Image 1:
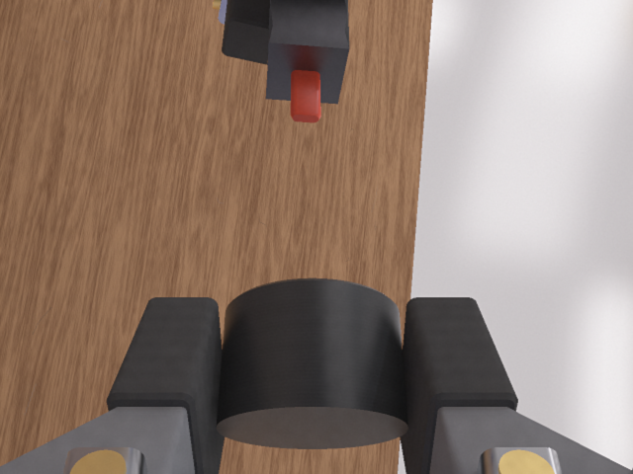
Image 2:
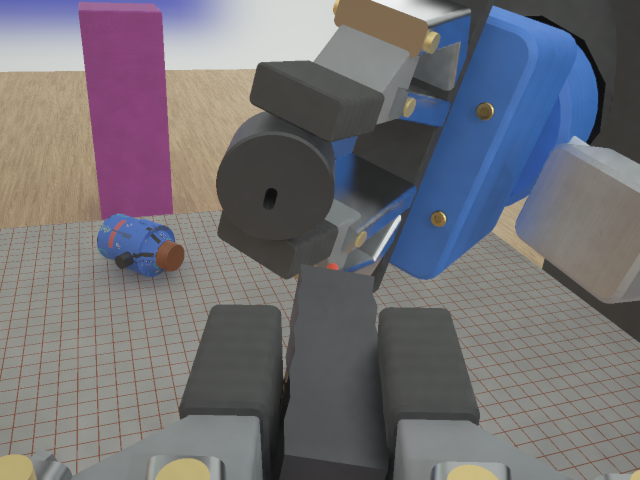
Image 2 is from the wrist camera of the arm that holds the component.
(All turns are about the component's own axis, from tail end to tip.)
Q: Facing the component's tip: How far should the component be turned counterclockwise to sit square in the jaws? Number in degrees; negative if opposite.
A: -10
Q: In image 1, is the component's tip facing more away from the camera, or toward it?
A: Toward
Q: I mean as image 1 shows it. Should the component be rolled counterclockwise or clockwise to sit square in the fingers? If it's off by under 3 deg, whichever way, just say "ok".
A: Clockwise
